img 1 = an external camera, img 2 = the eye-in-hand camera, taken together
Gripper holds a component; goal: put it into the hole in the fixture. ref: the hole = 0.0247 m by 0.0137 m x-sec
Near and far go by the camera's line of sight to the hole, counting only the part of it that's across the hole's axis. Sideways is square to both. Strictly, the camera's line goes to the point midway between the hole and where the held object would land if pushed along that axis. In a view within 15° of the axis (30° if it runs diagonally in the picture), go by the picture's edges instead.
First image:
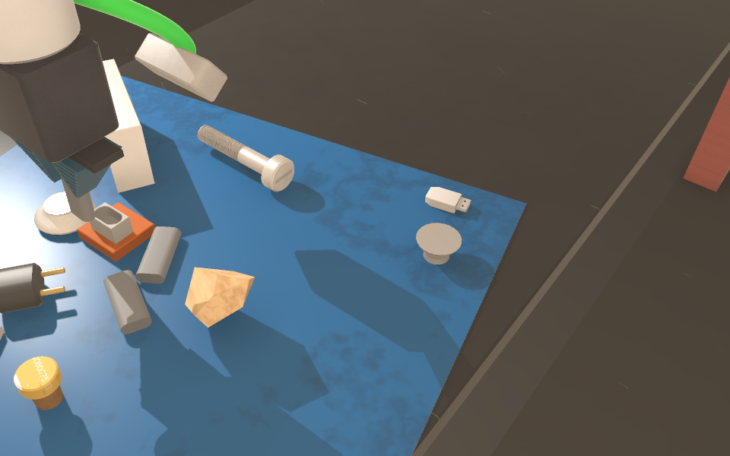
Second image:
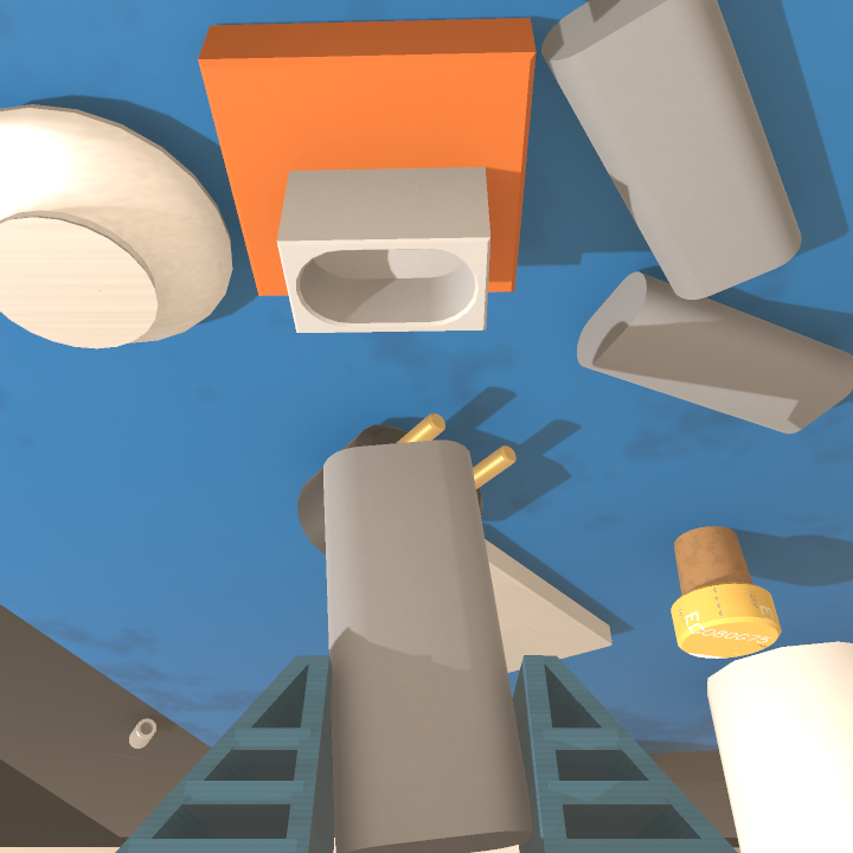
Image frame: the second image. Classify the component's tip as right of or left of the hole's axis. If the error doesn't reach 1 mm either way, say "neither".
Right

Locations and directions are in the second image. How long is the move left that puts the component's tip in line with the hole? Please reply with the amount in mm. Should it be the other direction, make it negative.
2.3

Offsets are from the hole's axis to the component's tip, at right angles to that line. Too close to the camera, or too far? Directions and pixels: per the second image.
Too far.

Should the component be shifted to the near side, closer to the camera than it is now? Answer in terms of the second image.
Yes

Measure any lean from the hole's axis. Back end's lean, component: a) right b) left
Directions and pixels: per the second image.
a

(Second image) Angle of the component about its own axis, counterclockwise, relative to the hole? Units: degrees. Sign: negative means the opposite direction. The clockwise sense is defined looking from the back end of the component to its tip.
-1

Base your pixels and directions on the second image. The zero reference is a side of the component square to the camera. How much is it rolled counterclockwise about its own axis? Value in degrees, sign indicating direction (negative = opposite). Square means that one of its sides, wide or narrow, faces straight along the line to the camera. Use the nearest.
-2
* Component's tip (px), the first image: (83, 212)
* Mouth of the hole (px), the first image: (108, 215)
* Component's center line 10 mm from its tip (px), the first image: (80, 203)
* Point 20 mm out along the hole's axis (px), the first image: (102, 195)
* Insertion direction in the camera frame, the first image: [-0.03, 0.72, 0.69]
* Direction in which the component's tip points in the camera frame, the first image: [-0.11, 0.67, 0.74]
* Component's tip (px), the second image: (397, 464)
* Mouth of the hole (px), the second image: (387, 290)
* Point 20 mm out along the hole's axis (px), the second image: (382, 399)
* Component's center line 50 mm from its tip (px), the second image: (436, 842)
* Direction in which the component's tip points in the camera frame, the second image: [-0.11, -0.79, 0.60]
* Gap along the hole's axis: 16.8 mm
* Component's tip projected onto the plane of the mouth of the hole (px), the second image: (399, 378)
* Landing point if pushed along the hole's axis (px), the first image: (88, 229)
